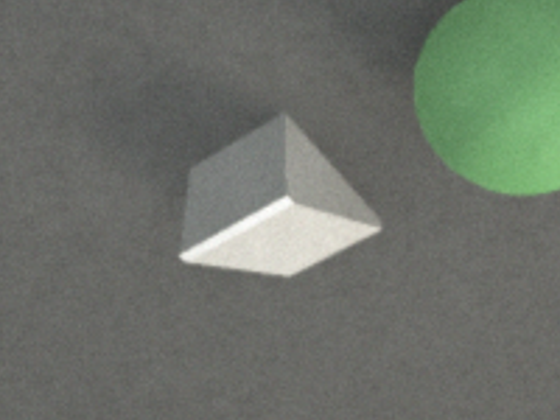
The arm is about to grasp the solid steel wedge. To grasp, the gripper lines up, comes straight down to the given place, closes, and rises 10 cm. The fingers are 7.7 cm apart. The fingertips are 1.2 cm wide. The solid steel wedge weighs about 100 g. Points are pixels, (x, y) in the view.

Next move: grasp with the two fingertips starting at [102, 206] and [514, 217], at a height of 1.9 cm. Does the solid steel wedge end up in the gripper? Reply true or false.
false
